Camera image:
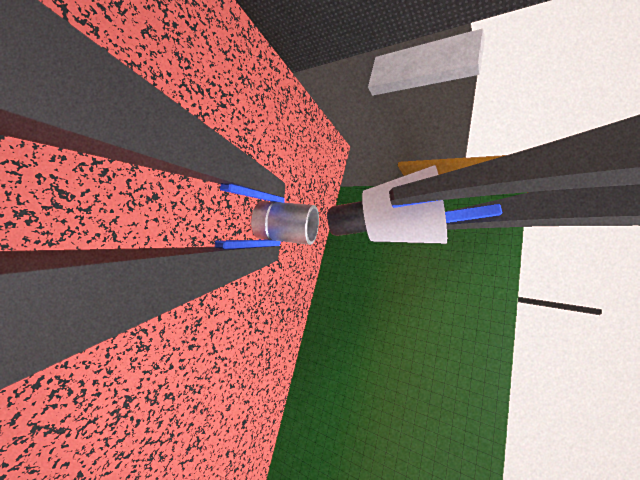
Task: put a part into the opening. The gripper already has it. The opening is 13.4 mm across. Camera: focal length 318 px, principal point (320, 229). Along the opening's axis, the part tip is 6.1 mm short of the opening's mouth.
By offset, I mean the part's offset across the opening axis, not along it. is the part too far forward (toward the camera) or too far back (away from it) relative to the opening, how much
too far back, 4 mm

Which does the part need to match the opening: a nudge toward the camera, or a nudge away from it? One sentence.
It needs a nudge toward the camera.

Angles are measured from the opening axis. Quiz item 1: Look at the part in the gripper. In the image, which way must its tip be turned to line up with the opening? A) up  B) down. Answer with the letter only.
A

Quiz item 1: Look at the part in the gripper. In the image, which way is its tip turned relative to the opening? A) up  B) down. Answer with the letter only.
B

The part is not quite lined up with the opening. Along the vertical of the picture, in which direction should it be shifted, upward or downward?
Downward

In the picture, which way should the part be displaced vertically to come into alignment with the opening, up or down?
Down
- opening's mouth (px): (313, 225)
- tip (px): (331, 221)
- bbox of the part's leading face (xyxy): [327, 208, 334, 234]
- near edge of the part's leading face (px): (327, 221)
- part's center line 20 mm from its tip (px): (380, 213)
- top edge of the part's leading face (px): (329, 208)
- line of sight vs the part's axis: 75°
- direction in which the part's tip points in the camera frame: [-0.95, 0.14, 0.29]
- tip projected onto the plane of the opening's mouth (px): (316, 220)
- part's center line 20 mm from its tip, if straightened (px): (380, 226)
